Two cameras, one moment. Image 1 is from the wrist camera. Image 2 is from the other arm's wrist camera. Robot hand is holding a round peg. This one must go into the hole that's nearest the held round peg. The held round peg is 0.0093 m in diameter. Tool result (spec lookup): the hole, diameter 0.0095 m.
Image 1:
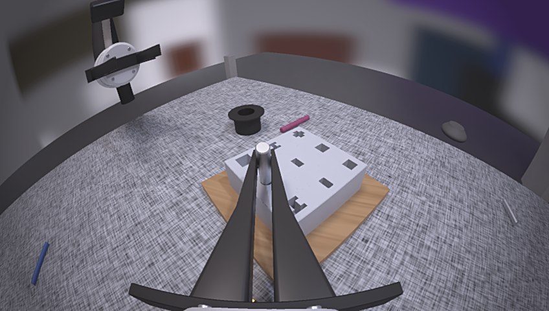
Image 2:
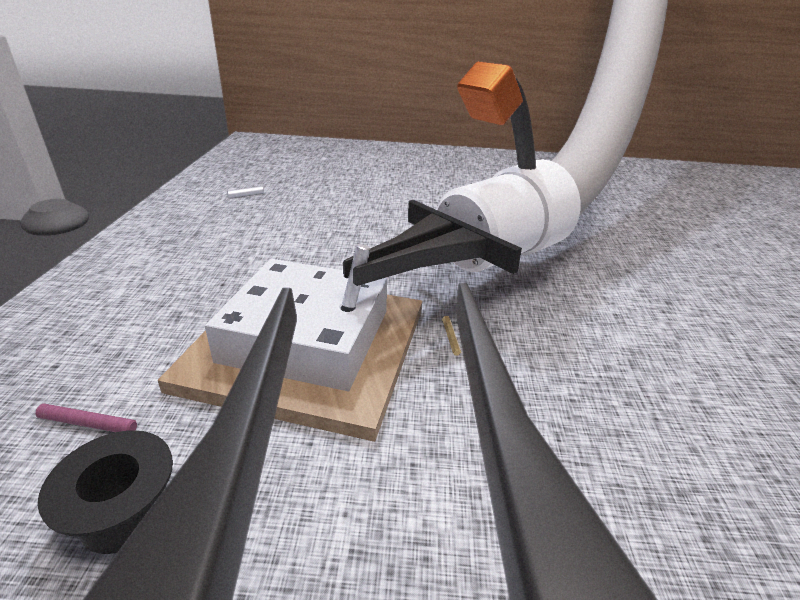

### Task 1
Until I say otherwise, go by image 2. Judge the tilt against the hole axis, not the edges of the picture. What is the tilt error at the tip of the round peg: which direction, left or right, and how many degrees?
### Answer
Left, 14.1°
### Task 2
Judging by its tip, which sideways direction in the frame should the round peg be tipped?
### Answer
Right
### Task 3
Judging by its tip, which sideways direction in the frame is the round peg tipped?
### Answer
Left
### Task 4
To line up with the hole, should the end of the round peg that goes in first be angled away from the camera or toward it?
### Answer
away
